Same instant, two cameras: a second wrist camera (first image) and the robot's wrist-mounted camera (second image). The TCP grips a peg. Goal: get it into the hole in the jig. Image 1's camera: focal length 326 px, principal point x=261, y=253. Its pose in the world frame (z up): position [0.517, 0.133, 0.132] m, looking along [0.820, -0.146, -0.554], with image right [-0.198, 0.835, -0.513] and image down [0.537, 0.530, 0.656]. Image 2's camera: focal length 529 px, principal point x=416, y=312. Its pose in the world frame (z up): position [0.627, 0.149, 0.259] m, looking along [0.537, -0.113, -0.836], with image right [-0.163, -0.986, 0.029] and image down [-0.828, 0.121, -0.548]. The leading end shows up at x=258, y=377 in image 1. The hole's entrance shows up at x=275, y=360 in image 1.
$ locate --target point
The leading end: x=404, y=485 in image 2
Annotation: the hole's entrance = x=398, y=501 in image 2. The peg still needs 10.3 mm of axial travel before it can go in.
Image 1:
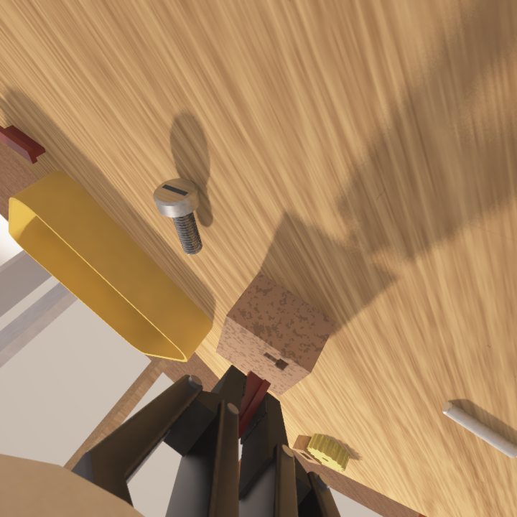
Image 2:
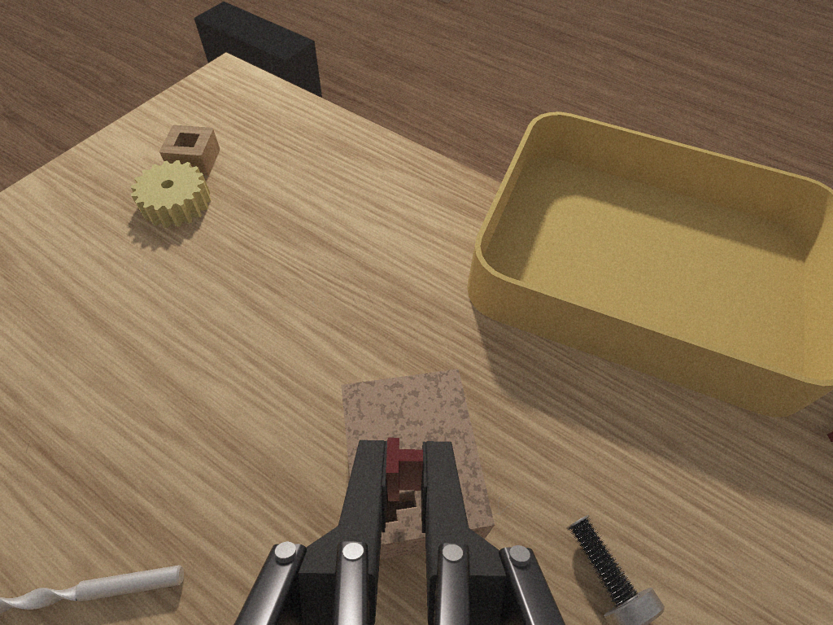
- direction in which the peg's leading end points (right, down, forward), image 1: [0.52, -0.68, 0.51]

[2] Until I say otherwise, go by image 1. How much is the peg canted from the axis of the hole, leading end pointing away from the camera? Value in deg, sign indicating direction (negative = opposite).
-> -3
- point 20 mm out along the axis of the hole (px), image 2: x=398, y=485
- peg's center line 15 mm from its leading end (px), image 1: x=240, y=407
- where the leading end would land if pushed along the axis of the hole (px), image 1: x=269, y=359
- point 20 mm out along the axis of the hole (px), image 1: x=253, y=398

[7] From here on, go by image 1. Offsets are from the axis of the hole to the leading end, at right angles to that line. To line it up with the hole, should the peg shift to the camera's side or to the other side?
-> the camera's side

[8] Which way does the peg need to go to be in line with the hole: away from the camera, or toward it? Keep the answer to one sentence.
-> It needs to go toward the camera.
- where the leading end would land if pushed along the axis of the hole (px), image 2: x=404, y=493
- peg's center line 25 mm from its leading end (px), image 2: x=404, y=456

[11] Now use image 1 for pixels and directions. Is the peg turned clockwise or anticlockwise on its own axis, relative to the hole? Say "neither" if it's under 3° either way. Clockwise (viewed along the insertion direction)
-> clockwise

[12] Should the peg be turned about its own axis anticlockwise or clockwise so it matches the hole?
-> anticlockwise

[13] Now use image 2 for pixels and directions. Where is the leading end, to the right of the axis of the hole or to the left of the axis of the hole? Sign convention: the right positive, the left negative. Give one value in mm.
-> +2.1
